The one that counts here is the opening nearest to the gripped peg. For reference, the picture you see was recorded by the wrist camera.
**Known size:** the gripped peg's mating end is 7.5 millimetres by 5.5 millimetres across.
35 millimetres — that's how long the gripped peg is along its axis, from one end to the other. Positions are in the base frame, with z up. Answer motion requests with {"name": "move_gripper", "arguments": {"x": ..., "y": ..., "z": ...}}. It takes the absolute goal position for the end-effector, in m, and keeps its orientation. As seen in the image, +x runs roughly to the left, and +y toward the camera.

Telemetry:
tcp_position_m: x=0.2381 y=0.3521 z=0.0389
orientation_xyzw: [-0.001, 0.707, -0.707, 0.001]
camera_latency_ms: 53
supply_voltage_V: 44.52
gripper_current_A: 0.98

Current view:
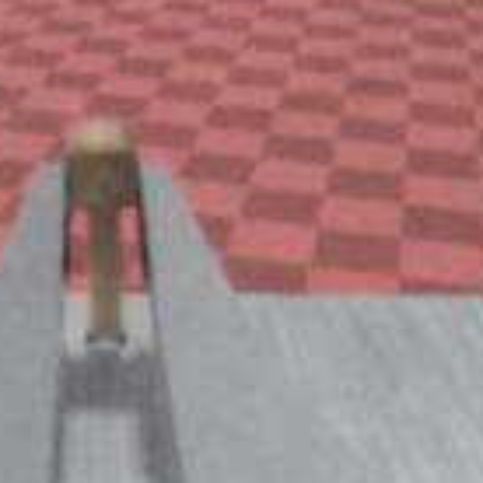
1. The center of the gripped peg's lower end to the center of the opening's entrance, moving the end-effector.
{"name": "move_gripper", "arguments": {"x": 0.2381, "y": 0.3510, "z": 0.0369}}
